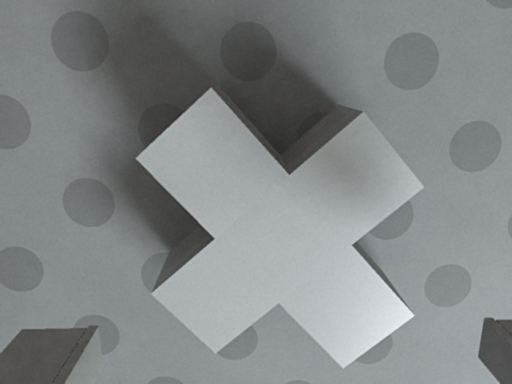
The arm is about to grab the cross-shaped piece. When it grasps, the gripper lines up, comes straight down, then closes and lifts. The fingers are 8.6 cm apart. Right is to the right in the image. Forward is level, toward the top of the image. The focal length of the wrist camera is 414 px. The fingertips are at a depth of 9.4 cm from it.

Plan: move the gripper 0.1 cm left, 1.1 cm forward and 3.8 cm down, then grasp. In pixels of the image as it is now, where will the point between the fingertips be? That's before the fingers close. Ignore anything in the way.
[276, 233]

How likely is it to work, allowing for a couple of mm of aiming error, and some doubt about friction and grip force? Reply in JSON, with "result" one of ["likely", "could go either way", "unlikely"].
{"result": "likely"}

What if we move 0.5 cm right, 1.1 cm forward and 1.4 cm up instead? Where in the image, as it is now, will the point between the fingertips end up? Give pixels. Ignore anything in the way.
[329, 334]

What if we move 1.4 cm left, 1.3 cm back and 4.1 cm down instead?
[235, 299]

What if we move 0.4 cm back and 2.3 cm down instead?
[283, 303]
